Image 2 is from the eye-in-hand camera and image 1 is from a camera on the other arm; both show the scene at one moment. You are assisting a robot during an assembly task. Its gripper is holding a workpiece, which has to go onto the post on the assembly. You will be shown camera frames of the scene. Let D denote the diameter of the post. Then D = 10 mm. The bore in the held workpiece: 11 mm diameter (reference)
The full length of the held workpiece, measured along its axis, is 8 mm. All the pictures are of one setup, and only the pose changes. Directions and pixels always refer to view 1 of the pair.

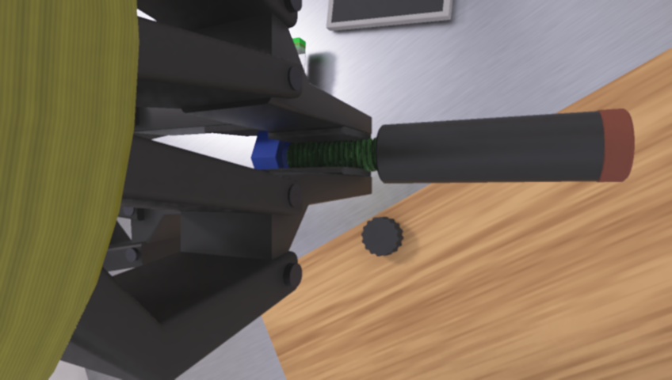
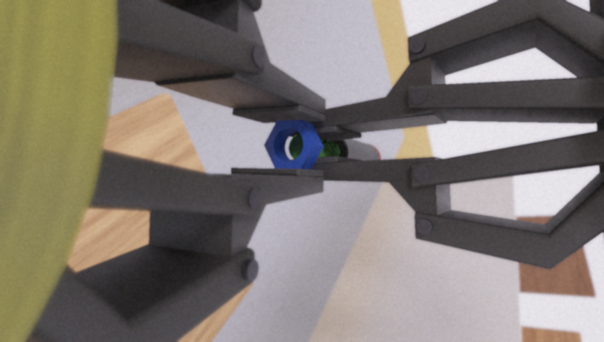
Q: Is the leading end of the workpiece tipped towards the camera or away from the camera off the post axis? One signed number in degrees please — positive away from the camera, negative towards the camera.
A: 0
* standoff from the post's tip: 0.9 mm

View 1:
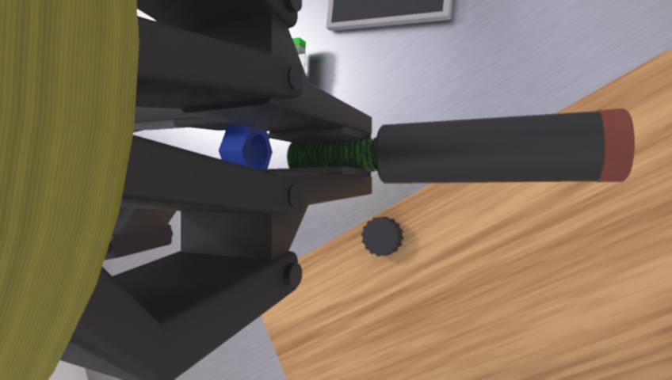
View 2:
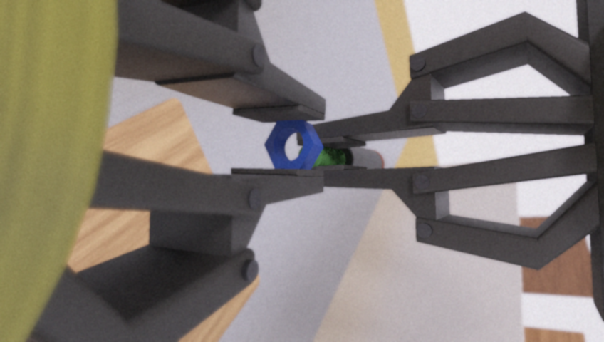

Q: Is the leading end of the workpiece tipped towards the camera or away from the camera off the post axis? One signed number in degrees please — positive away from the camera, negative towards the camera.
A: 0

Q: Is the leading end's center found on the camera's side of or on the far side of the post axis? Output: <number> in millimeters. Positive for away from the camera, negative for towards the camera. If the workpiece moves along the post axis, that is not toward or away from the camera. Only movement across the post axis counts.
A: -1.2
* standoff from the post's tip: 11.3 mm

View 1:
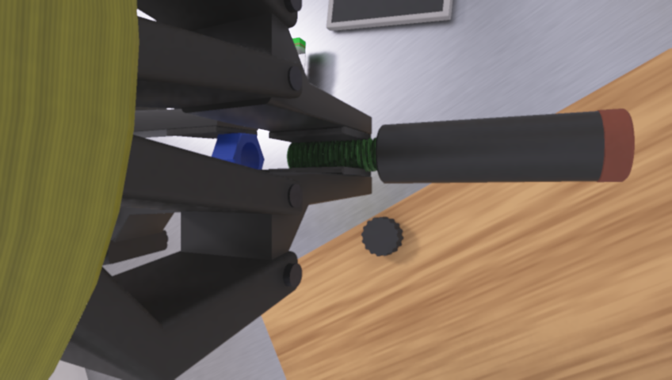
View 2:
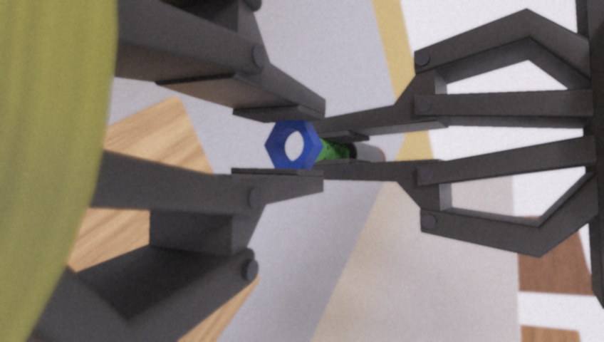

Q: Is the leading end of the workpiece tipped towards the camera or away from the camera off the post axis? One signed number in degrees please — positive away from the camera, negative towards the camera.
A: 0

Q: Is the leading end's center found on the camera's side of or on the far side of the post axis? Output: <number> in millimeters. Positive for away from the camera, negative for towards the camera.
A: -0.4
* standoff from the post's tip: 15.0 mm

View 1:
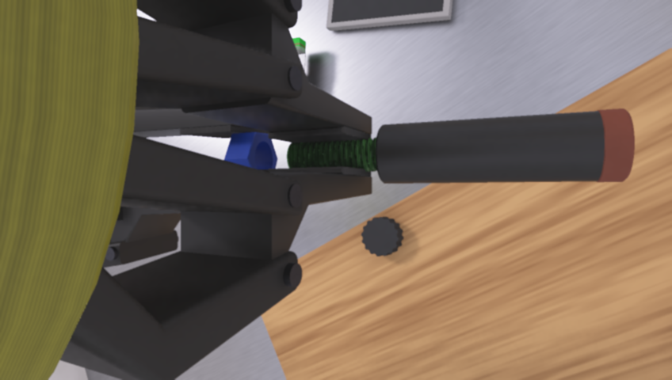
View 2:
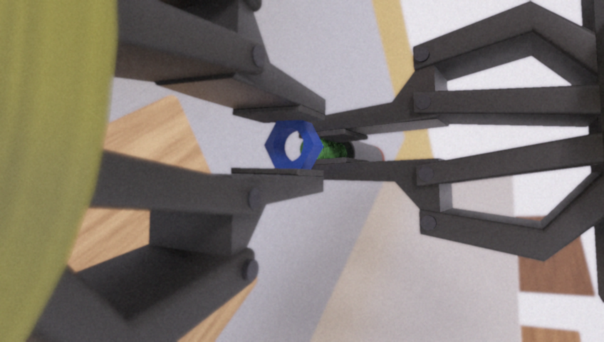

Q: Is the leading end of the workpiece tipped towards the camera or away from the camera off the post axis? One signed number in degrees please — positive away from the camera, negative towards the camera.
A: 0

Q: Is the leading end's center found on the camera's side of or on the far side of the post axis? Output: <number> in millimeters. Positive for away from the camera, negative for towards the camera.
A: 0.0
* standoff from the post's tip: 10.2 mm
